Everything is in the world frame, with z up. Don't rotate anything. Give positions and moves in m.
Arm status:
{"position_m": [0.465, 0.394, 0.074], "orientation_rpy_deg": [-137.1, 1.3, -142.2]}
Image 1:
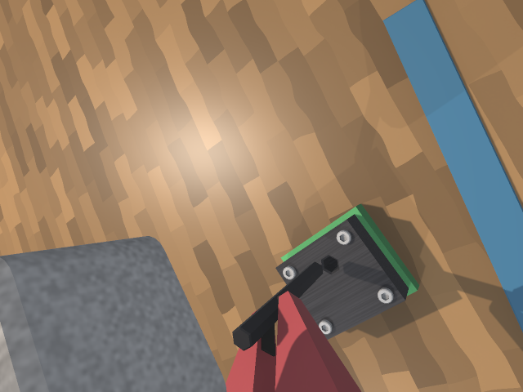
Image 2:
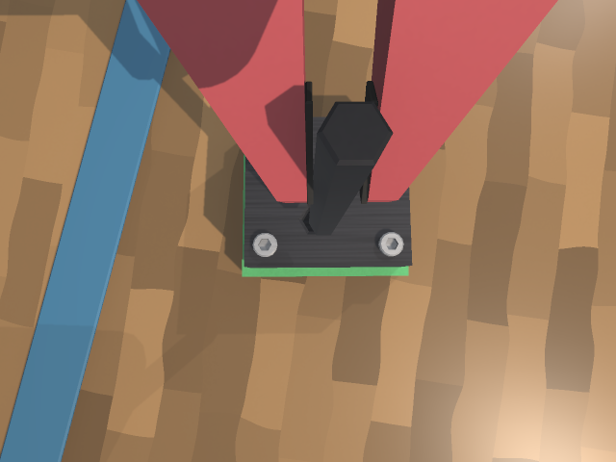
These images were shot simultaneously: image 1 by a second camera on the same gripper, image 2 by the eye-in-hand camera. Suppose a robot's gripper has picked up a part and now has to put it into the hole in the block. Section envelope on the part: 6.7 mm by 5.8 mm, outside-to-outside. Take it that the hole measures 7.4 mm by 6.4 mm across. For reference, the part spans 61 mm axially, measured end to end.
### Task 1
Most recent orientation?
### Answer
[-137.1, 1.3, -142.2]
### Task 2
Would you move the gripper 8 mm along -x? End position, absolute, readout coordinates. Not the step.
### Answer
[0.457, 0.394, 0.074]
